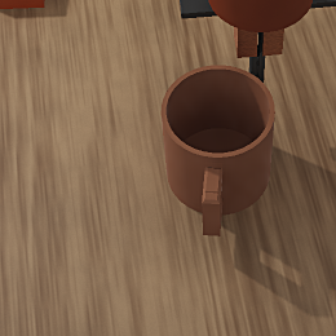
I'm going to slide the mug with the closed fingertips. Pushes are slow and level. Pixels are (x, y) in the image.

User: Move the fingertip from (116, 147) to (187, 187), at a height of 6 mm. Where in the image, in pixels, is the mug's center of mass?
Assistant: (217, 152)

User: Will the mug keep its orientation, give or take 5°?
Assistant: No
